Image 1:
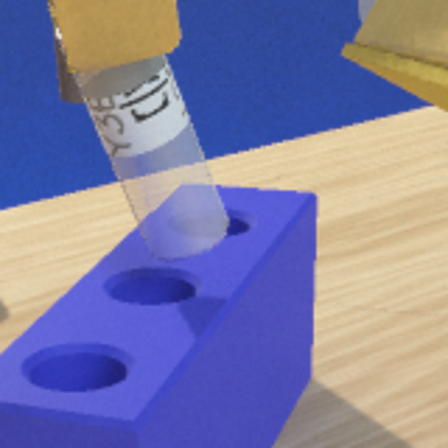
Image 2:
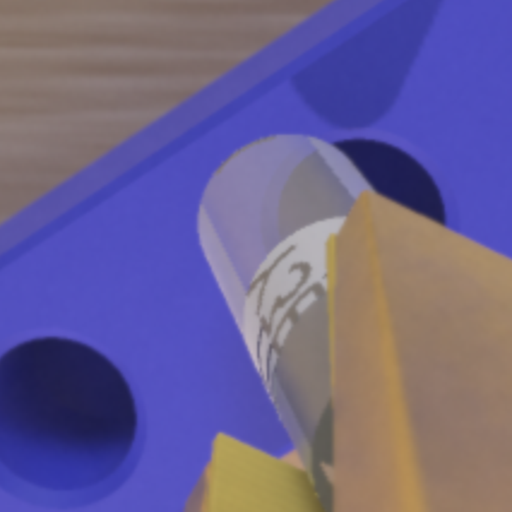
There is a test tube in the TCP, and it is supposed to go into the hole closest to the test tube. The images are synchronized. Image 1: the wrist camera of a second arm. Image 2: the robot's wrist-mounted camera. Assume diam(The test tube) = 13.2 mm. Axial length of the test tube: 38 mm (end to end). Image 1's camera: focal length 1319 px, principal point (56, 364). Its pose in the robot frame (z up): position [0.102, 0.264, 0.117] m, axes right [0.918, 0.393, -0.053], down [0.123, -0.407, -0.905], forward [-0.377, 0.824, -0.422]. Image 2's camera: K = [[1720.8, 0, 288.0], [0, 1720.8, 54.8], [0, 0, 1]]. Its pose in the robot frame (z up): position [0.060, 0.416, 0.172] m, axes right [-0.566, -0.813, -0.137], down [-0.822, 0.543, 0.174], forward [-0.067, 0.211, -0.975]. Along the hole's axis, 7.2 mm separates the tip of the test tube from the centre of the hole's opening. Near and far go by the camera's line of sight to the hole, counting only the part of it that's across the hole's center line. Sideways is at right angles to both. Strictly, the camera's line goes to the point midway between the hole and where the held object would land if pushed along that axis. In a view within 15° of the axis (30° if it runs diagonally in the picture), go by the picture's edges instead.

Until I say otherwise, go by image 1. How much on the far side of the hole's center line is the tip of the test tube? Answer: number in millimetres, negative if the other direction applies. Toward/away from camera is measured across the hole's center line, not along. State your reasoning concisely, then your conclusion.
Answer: Image 1: tip at (190, 239), hole at (153, 285)
Image 2: tip at (281, 212), hole at (359, 225)
Let g be the gap along the axis, d the offset away from image 1's camera, and s the offset to the right in image 1
s ≈ 6.0 mm
In image 1 it looks 7.0 mm out along the axis: 0.93 g + 0.37 d - 0.01 s = 7.0
In image 2 it looks 1.2 mm out along the axis: 0.29 g + 0.91 d - 0.29 s = 1.2
Solving: g = 7.2 mm, d = 0.9 mm
Final answer: +0.9
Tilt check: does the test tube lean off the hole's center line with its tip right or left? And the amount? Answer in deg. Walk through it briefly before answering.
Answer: Tip at (190, 239)
30 mm back along its center line: (120, 69)
If it were straight, that would be at (188, 47)
The difference has a component of 67.6 px left
At about 6.85 px/mm, that's 67.6 / 6.85 = 9.9 mm
Its rear end leans asin(9.9 / 30) = 19° that way, so its tip points right
Final answer: right, 19 deg
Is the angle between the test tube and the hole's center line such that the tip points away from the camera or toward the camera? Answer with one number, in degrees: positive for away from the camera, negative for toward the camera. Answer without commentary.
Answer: +8
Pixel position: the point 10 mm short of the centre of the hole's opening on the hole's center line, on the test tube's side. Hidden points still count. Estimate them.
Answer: (151, 225)
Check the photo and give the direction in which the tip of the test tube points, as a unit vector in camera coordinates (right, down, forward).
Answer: [0.39, 0.78, 0.49]
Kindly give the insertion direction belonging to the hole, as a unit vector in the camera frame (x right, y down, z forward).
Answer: [0.05, 0.90, 0.42]
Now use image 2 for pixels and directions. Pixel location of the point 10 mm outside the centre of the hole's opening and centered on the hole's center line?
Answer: (346, 261)
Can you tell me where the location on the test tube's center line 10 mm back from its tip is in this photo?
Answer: (310, 260)
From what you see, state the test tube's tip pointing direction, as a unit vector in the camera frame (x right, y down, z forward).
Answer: [-0.21, -0.25, 0.94]
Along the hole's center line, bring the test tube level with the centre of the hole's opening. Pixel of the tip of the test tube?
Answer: (293, 189)
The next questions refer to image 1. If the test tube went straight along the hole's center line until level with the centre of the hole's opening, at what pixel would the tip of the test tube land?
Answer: (190, 282)
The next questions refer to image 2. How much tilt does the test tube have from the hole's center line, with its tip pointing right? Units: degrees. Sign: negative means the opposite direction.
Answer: -21
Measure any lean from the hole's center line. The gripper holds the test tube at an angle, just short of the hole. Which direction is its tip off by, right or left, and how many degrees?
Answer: Left, 21 degrees
